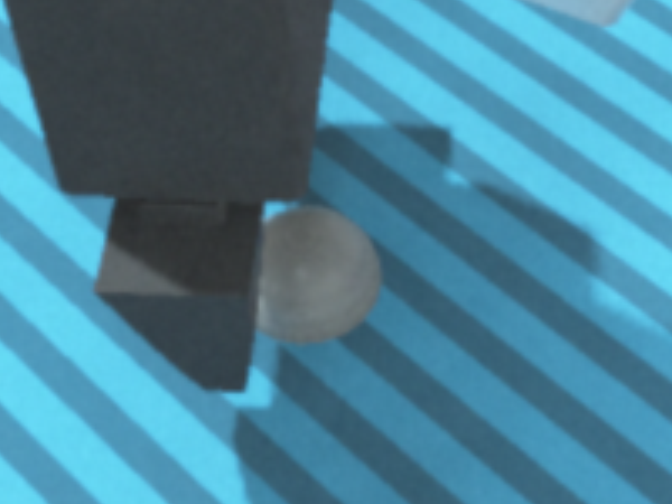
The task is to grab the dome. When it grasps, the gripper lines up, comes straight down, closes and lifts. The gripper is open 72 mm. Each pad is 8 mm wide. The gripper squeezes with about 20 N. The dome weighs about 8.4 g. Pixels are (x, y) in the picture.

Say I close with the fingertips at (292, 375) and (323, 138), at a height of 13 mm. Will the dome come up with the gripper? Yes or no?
No
